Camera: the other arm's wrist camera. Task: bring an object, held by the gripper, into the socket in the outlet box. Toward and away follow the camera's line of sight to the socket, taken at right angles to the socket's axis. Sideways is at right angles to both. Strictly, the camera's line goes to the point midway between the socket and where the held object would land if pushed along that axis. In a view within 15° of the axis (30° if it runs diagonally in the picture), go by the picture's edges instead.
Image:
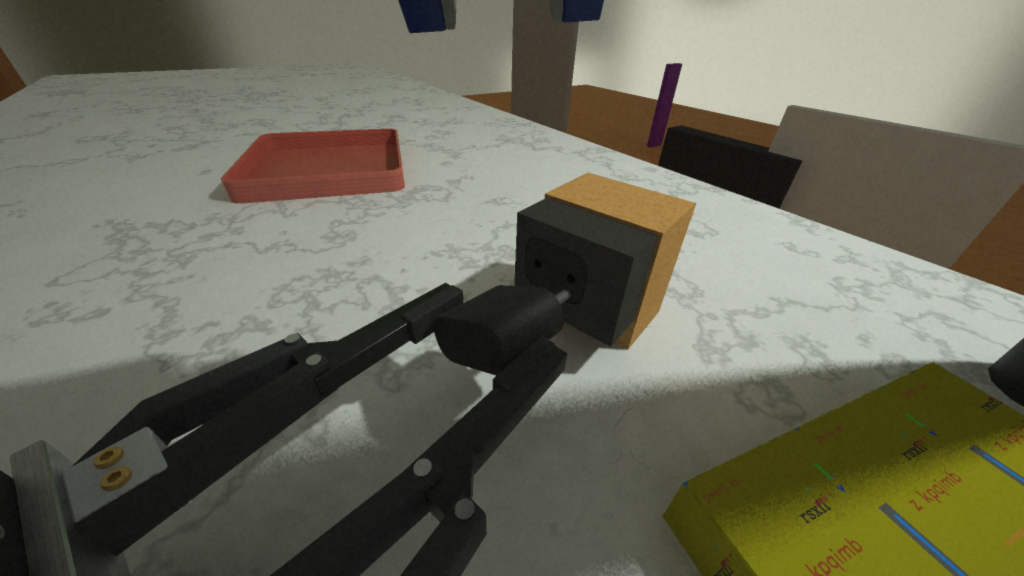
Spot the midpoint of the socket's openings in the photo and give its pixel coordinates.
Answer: (553, 271)
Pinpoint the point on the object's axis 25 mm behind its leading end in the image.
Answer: (514, 315)
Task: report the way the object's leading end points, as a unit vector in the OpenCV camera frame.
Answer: [0.67, -0.37, 0.64]
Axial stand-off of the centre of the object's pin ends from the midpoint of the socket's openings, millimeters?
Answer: 8.5 mm
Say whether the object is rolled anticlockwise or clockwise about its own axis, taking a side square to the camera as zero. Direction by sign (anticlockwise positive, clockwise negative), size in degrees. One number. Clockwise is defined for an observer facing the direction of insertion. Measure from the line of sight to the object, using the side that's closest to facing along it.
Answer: -27
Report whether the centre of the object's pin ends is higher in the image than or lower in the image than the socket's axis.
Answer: lower
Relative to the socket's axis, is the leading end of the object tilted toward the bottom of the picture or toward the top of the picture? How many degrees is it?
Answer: 4° down
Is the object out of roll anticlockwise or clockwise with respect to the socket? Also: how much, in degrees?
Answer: 24° anticlockwise
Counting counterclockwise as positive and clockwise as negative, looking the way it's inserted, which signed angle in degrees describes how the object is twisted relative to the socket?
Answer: 24°
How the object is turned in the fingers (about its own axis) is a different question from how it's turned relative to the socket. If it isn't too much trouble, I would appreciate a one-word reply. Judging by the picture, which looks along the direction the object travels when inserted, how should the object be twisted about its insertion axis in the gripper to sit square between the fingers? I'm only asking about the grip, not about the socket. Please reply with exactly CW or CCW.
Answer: CW
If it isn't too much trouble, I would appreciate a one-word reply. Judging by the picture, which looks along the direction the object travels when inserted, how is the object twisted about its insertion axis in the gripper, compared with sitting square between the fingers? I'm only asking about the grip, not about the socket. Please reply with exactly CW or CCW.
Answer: CCW
